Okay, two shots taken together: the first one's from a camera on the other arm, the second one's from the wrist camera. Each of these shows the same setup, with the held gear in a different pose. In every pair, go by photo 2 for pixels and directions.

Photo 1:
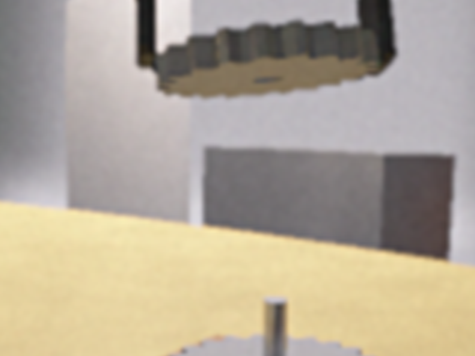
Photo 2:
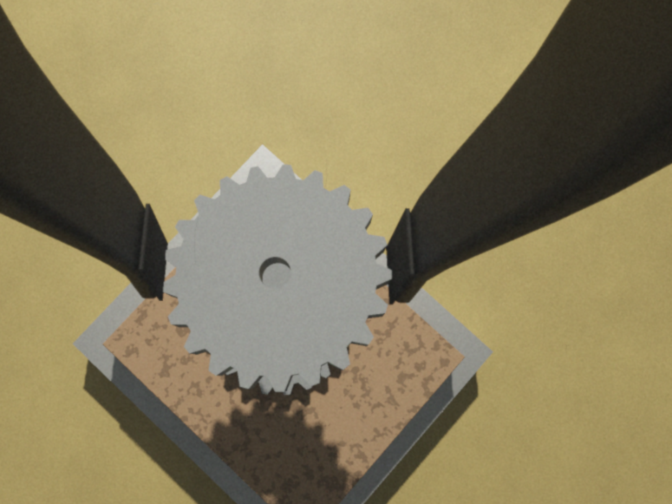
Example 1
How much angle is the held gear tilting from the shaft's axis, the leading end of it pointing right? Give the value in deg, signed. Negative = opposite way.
5
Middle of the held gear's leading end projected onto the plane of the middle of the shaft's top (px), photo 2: [277, 288]
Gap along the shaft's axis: 51.6 mm

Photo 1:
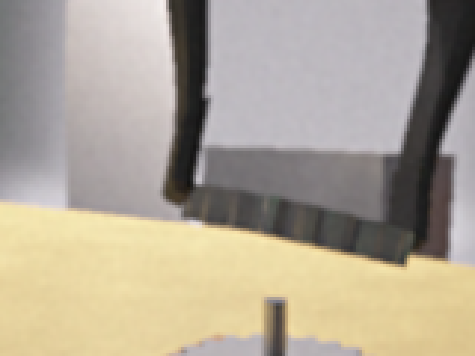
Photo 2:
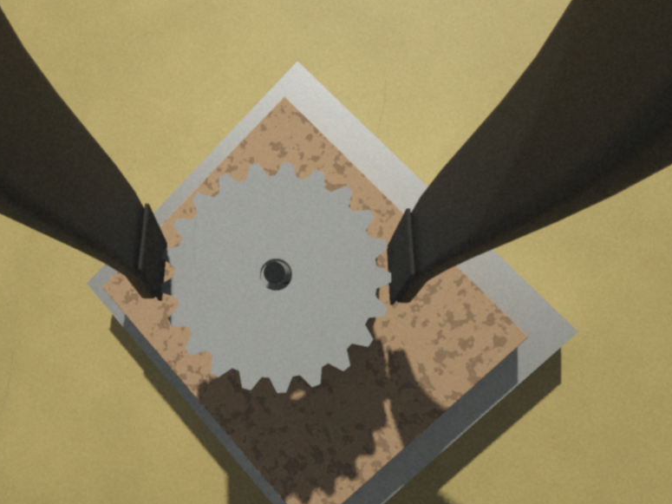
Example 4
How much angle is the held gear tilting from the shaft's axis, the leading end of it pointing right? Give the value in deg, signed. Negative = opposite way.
-14
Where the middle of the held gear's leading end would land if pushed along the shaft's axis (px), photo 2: [288, 275]
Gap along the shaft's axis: 13.6 mm

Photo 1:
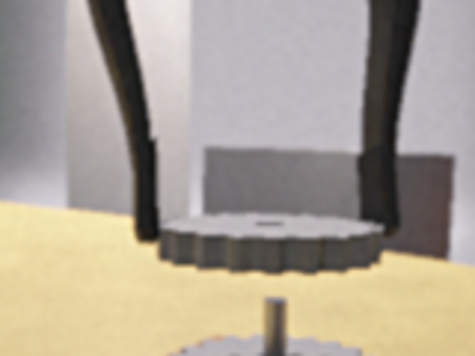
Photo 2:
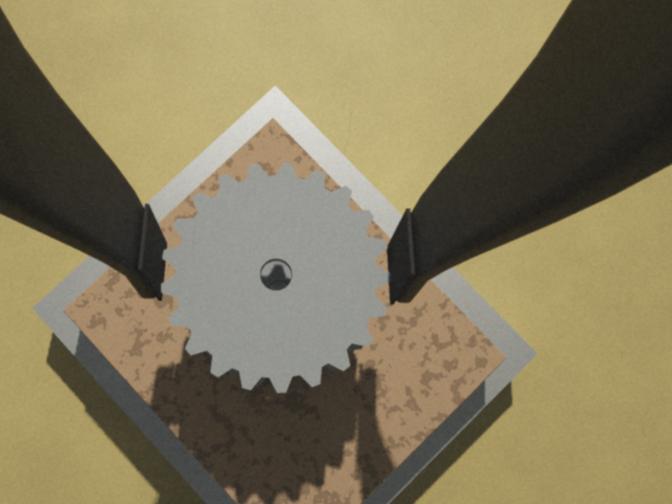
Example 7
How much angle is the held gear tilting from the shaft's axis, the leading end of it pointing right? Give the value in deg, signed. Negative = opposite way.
-1
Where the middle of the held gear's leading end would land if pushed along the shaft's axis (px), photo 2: [276, 278]
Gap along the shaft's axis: 9.6 mm
